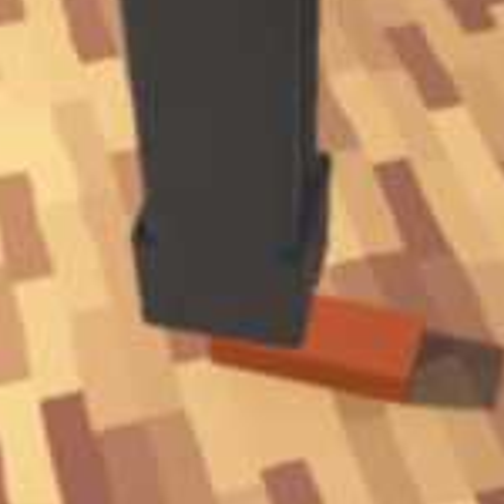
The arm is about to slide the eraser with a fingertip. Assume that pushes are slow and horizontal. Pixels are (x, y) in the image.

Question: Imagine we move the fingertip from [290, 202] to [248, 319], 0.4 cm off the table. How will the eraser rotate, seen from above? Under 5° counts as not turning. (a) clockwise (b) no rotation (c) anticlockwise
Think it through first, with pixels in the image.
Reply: In the image, it goes mostly down.
The center of mass is at [317, 339].
The push's line passes left of the center of mass.
Pushing down, left of the center of mass, turns it counterclockwise.
Answer: c
